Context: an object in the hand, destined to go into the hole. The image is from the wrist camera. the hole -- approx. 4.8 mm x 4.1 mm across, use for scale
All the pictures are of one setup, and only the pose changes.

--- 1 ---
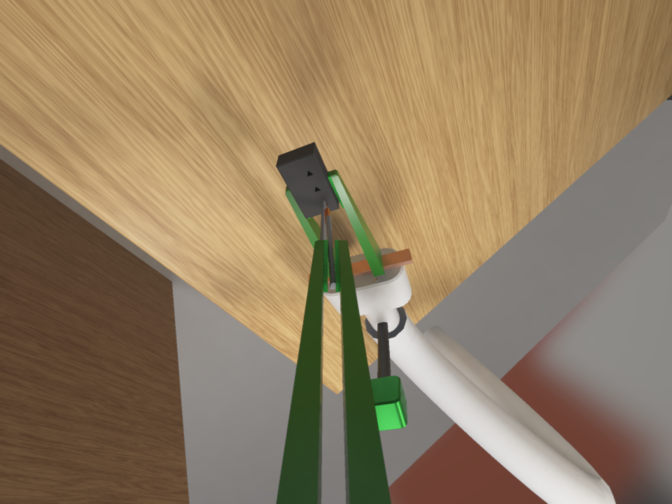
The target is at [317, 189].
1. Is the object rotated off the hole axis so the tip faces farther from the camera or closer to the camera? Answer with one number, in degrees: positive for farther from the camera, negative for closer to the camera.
-9

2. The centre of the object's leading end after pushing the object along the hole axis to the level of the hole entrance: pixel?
[327, 186]

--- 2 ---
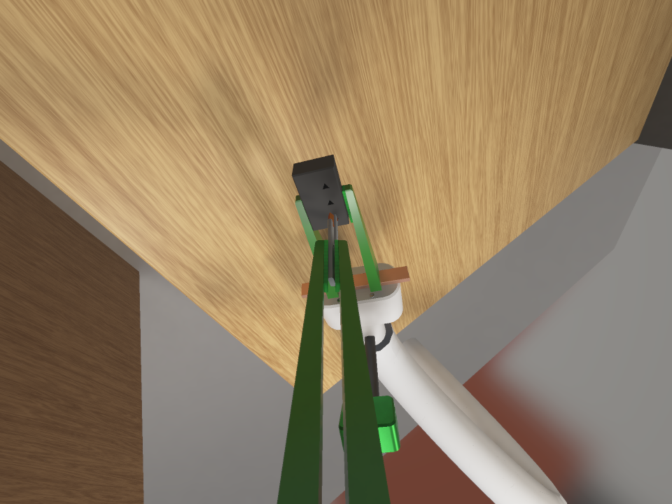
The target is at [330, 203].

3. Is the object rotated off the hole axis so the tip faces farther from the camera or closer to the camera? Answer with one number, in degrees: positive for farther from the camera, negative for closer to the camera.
0

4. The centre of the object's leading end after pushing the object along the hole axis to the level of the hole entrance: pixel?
[330, 203]

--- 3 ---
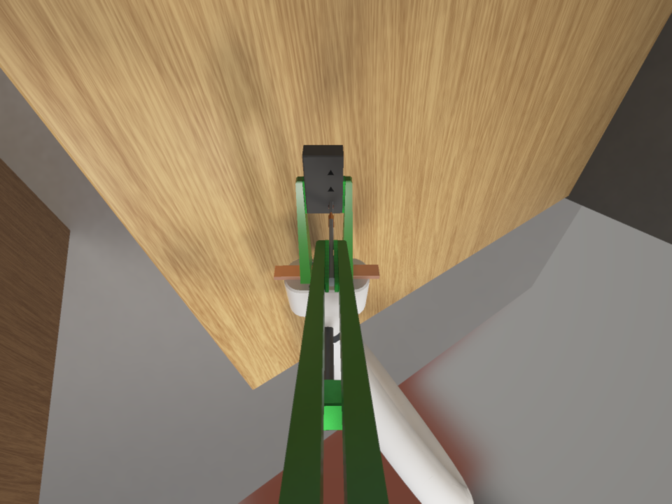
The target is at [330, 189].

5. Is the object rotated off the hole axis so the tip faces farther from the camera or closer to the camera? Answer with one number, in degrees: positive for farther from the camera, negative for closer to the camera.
0

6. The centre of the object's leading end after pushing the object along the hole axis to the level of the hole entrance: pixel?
[330, 189]

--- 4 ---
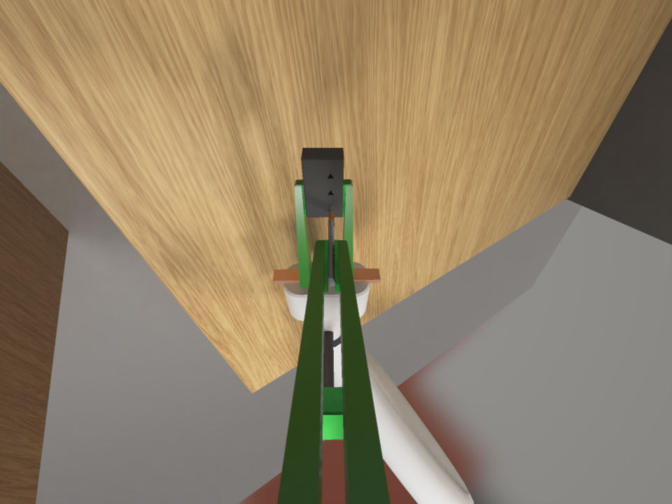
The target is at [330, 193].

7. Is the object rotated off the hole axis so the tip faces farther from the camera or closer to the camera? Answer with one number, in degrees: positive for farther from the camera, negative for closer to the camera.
0

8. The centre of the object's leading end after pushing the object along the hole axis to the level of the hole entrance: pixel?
[330, 195]

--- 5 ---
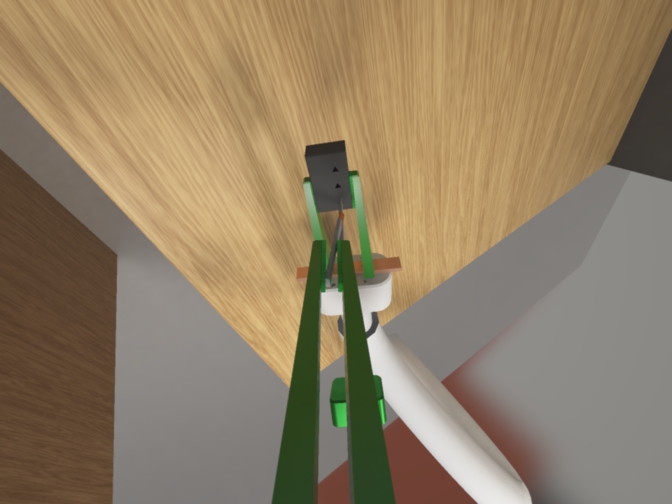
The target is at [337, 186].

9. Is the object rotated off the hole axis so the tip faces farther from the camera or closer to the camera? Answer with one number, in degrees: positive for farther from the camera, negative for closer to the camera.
-2

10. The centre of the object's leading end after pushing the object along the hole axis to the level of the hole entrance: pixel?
[340, 187]
